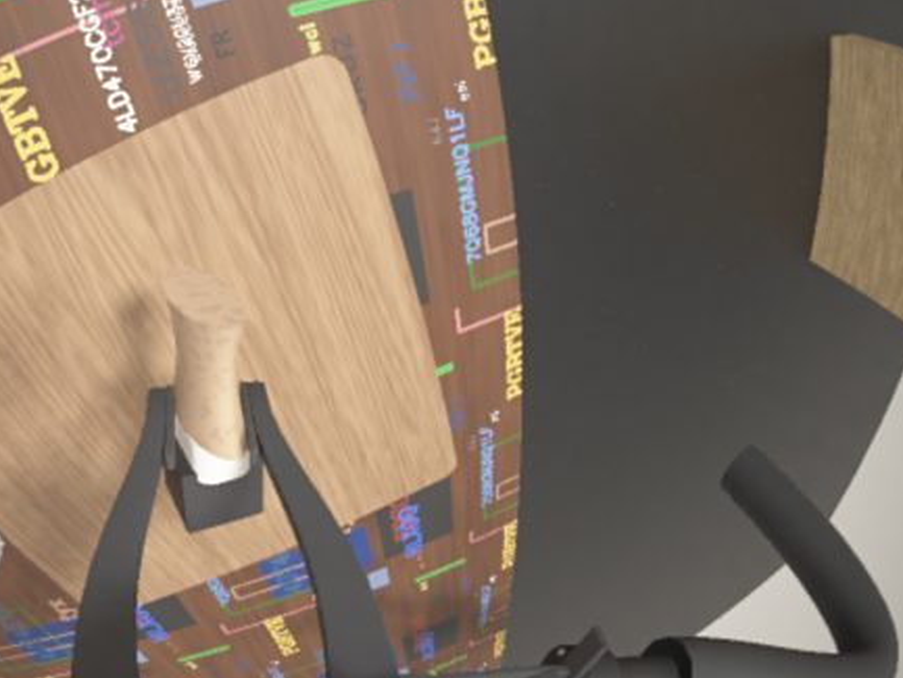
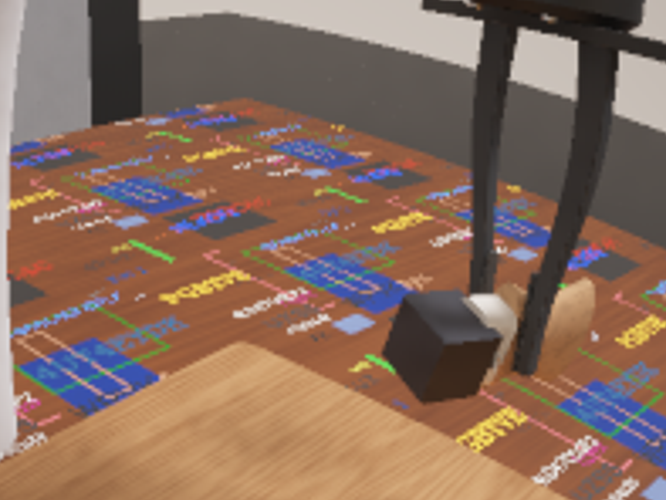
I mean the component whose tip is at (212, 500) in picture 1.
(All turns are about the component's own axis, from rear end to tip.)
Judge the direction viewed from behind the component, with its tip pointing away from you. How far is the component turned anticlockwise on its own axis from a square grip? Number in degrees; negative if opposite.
17

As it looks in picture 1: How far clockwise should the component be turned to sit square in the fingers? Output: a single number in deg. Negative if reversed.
17

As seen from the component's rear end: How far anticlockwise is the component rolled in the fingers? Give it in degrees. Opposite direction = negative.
17

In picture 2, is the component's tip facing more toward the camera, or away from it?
toward

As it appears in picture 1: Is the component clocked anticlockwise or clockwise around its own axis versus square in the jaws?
anticlockwise

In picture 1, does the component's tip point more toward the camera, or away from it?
away
